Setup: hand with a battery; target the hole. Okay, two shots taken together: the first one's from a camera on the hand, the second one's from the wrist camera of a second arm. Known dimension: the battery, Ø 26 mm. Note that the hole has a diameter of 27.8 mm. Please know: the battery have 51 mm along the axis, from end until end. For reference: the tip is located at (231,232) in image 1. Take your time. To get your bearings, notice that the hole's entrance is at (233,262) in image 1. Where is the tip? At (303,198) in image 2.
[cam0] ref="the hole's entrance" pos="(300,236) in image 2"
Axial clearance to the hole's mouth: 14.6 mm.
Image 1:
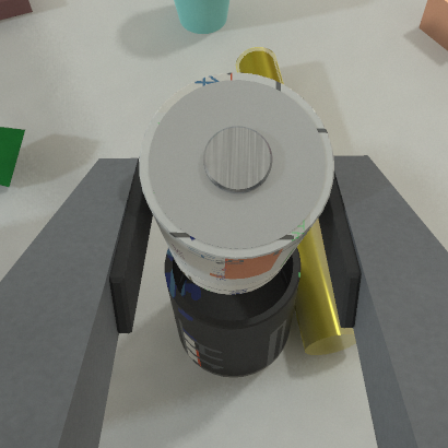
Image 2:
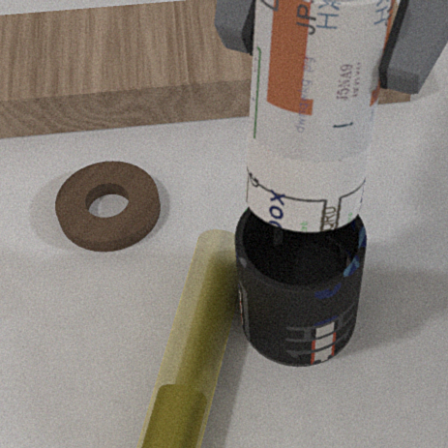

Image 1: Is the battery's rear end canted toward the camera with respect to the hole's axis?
yes
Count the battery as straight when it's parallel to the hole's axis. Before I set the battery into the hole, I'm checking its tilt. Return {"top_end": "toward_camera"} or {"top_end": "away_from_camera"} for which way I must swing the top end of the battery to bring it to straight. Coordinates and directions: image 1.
{"top_end": "away_from_camera"}
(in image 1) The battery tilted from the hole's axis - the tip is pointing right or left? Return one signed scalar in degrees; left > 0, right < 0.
1
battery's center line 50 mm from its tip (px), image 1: (237,160)
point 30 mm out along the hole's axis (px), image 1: (231,192)
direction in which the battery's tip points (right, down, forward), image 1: [-0.07, 0.28, 0.96]
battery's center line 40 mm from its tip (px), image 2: (322,27)
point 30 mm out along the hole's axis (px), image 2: (303,151)
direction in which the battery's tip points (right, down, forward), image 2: [-0.08, 0.78, 0.62]
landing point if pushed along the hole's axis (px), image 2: (301,236)
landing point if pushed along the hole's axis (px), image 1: (231,262)
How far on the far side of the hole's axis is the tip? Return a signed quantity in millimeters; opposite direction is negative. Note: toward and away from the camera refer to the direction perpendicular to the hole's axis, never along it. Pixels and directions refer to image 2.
0
